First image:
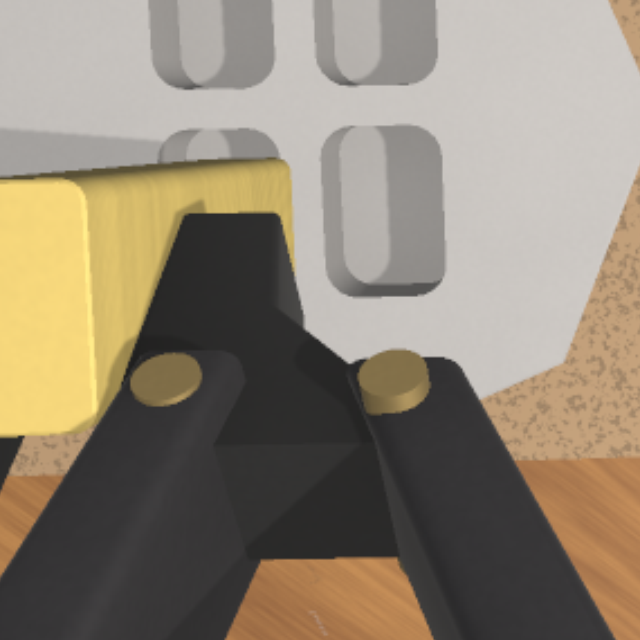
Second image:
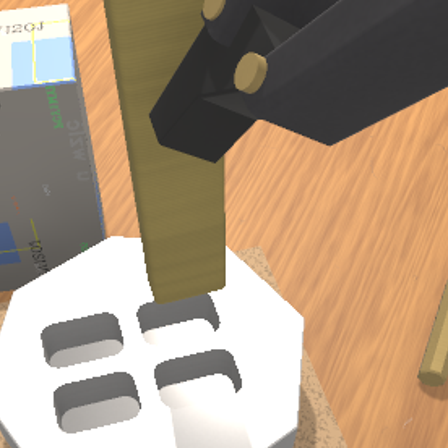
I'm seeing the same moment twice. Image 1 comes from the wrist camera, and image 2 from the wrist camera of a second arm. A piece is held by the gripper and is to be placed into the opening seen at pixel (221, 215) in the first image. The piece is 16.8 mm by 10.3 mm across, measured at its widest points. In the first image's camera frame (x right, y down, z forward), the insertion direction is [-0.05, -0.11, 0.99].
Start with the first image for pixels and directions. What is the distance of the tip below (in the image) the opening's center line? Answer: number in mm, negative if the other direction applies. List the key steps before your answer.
Tip at x=245, y=235, opening at x=221, y=215
Gap along the axis ≈ 27.2 mm
Pushed straight in, it lands at x=298, y=214
Its miss has a component of 0.9 px up in the image
Scale that way ≈ 7.99 px/mm
Offset = 0.9 / 7.99 = 0.1 mm
=> -0.1
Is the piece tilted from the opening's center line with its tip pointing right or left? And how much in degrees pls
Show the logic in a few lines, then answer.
Tip at x=245, y=235
50 mm back along its center line: x=105, y=279
If it were straight, that would be at x=89, y=299
The difference has a component of 16.7 px right
At about 13.12 px/mm, that's 16.7 / 13.12 = 1.3 mm
Its back end leans asin(1.3 / 50) = 1° that way, so its tip points left
=> left, 1°
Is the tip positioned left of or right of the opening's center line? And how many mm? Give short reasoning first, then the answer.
Tip at x=245, y=235, opening at x=221, y=215
Gap along the axis ≈ 27.2 mm
Pushed straight in, it lands at x=298, y=214
Its miss has a component of 76.7 px right
Scale that way ≈ 8.11 px/mm
Offset = 76.7 / 8.11 = 9.5 mm
=> right, 9.5 mm
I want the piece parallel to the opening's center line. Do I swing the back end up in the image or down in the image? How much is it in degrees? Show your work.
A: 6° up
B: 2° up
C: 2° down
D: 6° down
Tip at x=245, y=235
50 mm back along its center line: x=105, y=279
If it were straight, that would be at x=89, y=299
The difference has a component of 19.9 px up in the image
At about 12.8 px/mm, that's 19.9 / 12.8 = 1.6 mm
Its back end leans asin(1.6 / 50) = 2° that way, so its tip points down in the image
=> C
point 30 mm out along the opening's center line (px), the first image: x=149, y=239
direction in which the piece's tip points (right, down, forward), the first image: [-0.07, -0.08, 0.99]
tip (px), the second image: x=186, y=281
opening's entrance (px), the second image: x=197, y=377
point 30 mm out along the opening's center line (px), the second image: x=196, y=305
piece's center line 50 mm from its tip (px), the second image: x=168, y=81
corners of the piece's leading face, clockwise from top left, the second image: x=145, y=273, x=215, y=256, x=227, y=288, x=156, y=306
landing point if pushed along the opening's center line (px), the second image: x=188, y=348
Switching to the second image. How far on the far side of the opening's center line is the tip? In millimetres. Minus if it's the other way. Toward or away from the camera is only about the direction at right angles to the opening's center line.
9.2
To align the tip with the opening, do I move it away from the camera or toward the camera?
toward
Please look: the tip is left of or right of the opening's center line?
left
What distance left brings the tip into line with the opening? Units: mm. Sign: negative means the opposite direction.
-2.2
